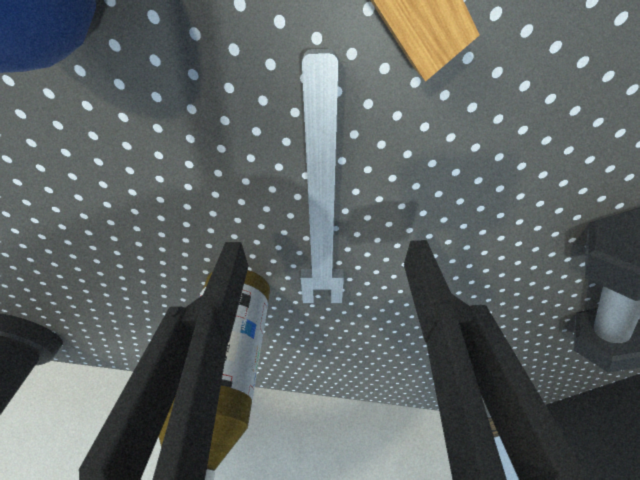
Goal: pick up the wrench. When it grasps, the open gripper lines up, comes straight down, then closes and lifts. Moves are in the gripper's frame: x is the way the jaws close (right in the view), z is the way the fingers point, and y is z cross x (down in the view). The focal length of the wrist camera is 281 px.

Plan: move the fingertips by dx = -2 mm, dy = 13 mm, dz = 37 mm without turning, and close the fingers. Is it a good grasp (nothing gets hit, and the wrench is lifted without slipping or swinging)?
Yes.
